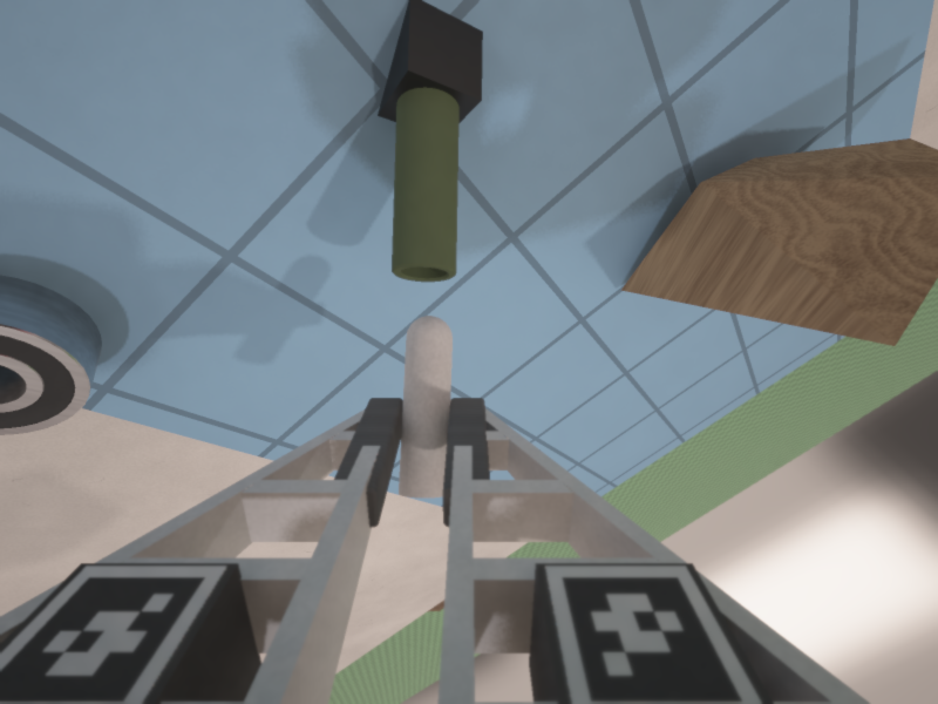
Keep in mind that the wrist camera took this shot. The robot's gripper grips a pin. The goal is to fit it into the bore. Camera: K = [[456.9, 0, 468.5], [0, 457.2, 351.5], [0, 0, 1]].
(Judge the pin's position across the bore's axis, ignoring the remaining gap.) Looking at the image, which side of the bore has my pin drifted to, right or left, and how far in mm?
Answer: Right, 1.6 mm
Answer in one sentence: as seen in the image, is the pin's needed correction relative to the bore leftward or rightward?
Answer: Its needed correction is leftward.
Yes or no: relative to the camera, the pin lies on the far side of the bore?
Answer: No
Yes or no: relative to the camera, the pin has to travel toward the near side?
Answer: No
